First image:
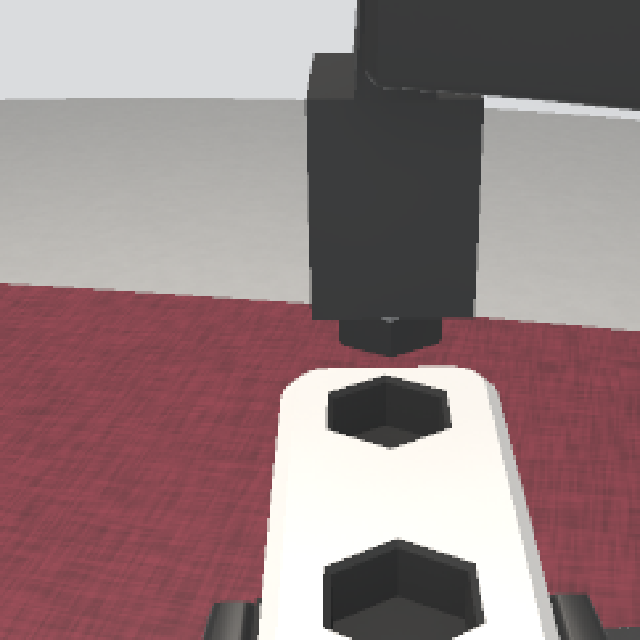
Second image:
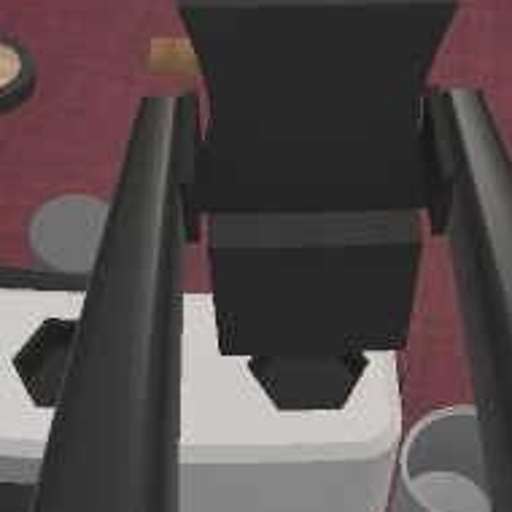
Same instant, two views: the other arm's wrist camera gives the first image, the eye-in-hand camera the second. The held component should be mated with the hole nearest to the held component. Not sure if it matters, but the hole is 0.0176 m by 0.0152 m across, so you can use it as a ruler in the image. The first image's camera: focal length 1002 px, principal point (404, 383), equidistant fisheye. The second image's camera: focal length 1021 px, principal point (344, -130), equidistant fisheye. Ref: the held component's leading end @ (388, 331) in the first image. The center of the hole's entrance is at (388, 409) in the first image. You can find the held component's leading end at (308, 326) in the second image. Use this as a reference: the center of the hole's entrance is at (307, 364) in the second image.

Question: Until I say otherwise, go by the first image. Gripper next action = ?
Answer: It's lined up and straight, so slide it straight in.
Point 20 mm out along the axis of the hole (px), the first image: (389, 275)
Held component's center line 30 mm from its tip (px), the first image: (390, 108)
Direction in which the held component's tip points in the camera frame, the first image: [-0.01, 0.86, 0.50]
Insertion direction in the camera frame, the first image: [-0.01, 0.86, 0.50]
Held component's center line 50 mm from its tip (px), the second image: (313, 98)
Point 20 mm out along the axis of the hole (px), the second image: (309, 298)
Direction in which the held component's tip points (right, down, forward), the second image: [-0.04, 0.83, 0.55]
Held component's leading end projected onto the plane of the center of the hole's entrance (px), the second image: (307, 364)
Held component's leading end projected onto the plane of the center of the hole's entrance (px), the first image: (388, 409)
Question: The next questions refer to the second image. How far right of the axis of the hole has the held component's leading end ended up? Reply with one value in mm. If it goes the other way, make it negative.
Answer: 0.0
